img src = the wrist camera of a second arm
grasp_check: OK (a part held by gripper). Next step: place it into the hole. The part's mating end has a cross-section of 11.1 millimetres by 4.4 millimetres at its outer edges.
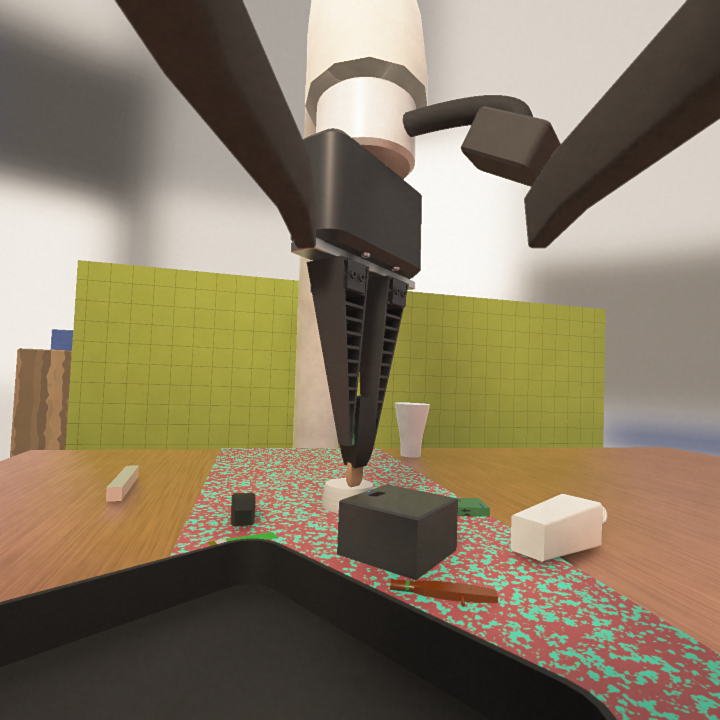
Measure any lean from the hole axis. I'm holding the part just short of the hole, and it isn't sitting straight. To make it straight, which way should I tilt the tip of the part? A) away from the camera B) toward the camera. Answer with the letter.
B
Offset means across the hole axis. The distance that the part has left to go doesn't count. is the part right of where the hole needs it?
no
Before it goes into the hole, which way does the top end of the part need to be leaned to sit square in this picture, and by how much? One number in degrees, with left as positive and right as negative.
2°
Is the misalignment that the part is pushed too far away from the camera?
Yes
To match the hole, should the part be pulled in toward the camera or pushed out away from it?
Pulled in
